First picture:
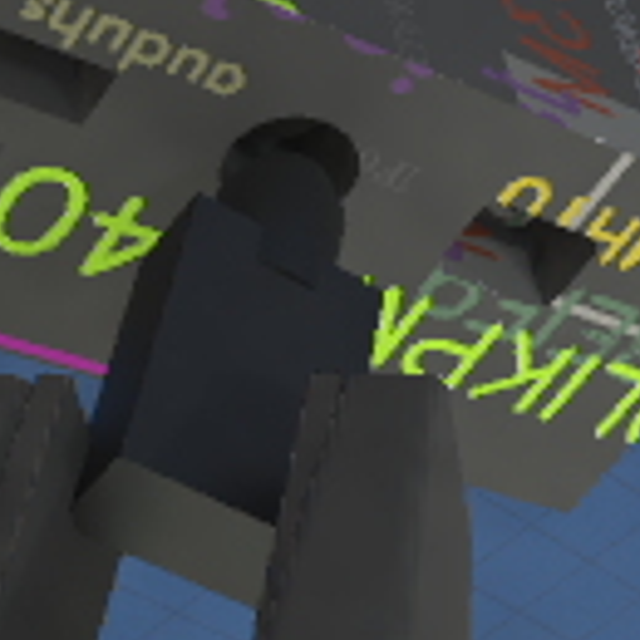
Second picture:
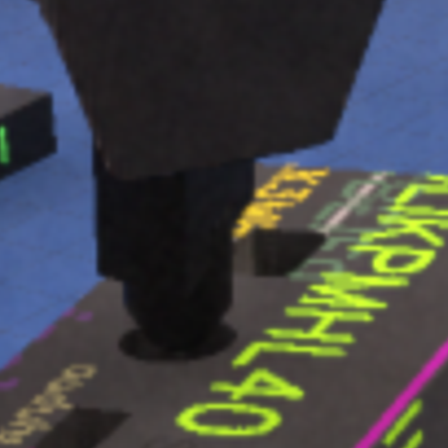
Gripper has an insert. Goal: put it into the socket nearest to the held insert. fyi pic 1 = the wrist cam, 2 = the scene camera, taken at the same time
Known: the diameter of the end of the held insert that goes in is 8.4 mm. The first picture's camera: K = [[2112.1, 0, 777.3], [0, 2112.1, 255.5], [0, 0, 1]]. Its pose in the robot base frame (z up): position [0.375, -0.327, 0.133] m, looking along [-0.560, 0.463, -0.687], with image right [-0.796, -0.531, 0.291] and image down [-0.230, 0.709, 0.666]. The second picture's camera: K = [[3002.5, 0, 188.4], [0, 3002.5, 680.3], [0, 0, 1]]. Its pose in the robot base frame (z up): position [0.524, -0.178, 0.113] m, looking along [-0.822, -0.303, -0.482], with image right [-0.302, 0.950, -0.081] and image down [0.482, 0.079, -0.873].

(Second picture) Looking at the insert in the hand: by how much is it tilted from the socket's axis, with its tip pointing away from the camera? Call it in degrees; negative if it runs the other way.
17
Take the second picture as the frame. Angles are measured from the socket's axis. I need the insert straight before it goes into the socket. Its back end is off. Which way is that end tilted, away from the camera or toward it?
Toward the camera.
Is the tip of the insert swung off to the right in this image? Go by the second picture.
No.
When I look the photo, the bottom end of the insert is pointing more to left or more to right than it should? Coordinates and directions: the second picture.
left
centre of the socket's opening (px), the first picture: (290, 170)
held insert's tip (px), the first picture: (288, 181)
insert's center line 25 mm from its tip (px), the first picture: (214, 474)
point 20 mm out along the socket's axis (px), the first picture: (335, 387)
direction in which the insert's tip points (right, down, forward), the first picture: [0.00, -0.69, 0.72]
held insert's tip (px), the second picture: (178, 329)
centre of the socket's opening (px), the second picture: (177, 339)
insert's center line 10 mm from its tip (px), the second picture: (176, 222)
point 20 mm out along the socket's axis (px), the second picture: (154, 85)
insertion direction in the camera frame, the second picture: [0.08, 0.87, 0.48]
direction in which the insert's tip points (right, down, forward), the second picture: [0.01, 0.70, 0.71]
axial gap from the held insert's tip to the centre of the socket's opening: 0.9 mm
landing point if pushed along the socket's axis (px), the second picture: (179, 340)
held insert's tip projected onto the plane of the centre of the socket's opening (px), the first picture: (286, 172)
